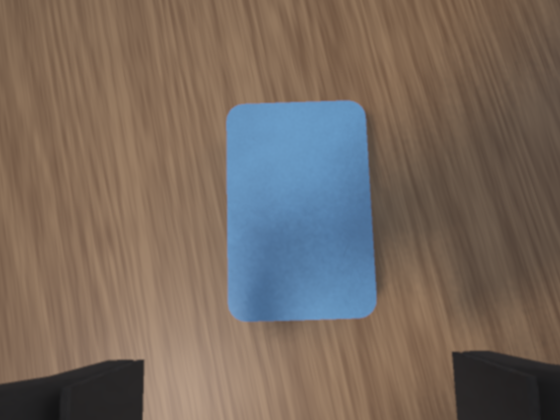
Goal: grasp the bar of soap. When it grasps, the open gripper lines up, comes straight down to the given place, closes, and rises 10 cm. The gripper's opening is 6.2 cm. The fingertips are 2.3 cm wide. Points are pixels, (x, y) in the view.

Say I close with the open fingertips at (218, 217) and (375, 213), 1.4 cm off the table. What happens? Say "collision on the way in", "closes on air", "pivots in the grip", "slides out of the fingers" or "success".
success
